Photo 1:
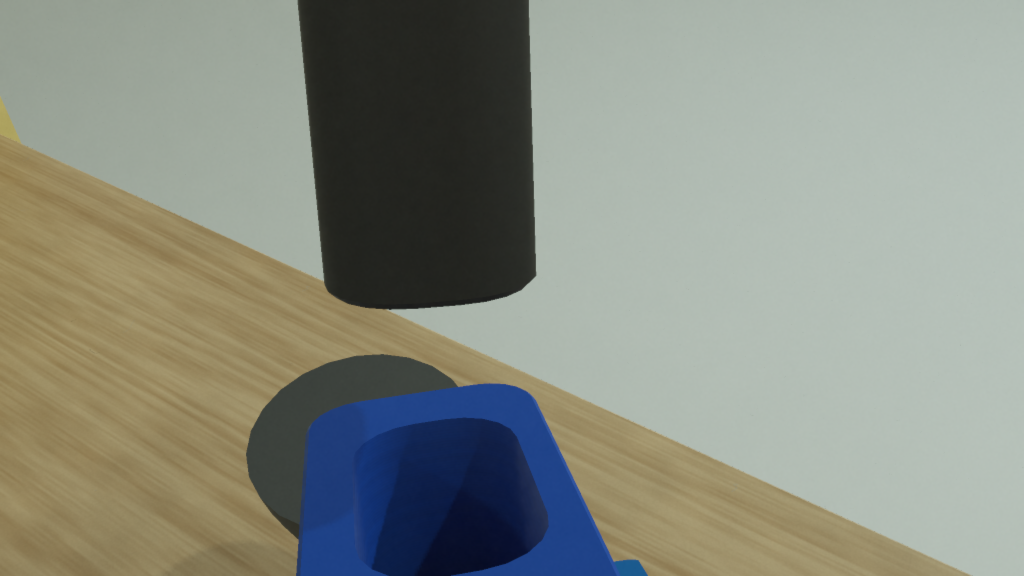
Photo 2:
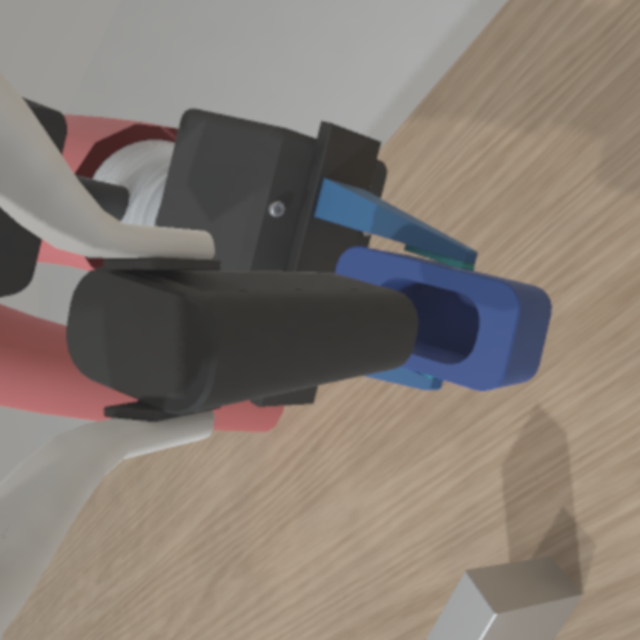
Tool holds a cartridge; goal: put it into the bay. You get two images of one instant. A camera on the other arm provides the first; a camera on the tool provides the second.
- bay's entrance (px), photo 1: (443, 486)
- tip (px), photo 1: (424, 258)
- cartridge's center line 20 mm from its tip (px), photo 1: (411, 50)
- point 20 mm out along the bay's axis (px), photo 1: (422, 315)
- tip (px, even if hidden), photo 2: (358, 320)
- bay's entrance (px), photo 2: (423, 320)
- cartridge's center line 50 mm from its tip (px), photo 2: (191, 334)
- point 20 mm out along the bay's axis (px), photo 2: (383, 319)
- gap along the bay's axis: 27 mm
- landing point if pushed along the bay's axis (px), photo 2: (414, 320)
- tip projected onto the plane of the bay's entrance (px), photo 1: (452, 497)
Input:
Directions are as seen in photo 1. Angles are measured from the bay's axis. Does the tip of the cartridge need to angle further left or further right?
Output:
Further right
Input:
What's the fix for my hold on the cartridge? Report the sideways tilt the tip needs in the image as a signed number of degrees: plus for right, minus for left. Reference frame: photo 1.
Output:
3°
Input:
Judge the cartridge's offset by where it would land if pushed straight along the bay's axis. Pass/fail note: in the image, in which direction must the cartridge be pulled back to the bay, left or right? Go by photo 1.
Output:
Left
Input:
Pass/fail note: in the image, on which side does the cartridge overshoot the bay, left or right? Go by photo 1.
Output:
Right
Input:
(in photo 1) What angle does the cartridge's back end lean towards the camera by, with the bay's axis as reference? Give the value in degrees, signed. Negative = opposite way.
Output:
-1
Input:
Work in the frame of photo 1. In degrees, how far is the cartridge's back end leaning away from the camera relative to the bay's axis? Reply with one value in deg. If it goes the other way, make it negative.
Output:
1
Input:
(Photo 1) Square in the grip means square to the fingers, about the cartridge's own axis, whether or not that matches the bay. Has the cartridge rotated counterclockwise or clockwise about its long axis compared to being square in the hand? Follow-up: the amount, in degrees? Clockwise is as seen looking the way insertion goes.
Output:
clockwise, 14 deg
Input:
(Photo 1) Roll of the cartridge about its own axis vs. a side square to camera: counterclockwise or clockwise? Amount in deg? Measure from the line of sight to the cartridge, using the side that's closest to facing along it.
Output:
counterclockwise, 3 deg
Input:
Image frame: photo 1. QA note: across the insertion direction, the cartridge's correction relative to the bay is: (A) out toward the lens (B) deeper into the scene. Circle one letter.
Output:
B
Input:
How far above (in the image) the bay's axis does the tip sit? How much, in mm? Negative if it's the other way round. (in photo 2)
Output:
0
